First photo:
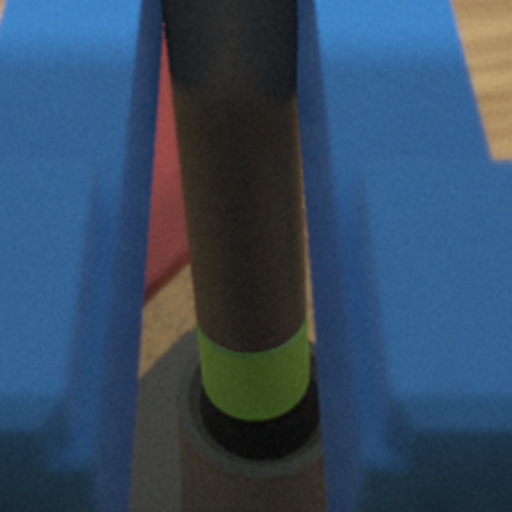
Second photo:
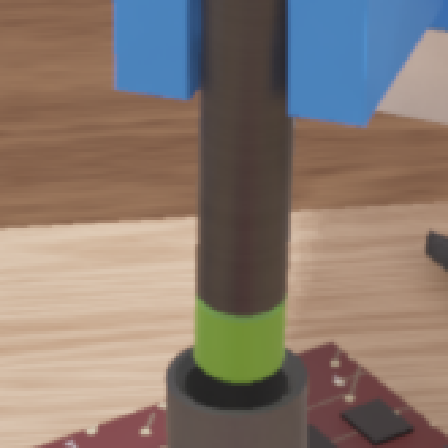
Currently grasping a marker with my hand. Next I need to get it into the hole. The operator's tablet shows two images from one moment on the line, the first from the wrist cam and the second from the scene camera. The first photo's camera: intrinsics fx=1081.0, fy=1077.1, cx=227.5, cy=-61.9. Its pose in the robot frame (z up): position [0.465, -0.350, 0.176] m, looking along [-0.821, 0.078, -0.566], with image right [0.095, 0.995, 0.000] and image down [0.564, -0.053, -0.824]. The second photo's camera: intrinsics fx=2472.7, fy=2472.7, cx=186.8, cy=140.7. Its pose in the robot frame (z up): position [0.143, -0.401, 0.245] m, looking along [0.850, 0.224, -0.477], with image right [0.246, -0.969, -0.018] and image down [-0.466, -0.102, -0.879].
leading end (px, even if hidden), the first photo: [256, 378]
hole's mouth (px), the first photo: [260, 396]
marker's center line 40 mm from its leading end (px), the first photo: [234, 82]
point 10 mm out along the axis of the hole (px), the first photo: [262, 339]
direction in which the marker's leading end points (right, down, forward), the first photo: [0.06, 0.86, 0.50]
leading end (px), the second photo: [239, 359]
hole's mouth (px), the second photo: [236, 375]
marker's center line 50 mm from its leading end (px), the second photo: [250, 18]
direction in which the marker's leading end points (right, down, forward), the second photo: [-0.02, 0.83, 0.55]
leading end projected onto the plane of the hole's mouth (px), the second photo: [239, 377]
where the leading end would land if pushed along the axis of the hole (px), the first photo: [255, 393]

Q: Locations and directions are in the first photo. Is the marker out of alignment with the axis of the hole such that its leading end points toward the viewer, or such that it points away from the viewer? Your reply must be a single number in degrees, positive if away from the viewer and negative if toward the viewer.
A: -4

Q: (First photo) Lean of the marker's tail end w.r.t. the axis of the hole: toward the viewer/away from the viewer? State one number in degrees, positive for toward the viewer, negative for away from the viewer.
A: -4

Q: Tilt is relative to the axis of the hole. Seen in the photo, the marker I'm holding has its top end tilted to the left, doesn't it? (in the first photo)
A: Yes

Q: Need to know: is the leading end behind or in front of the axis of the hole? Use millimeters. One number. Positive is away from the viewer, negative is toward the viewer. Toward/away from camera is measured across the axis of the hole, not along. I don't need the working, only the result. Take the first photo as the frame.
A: 0

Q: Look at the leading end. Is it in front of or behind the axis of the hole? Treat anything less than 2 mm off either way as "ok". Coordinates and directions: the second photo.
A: ok
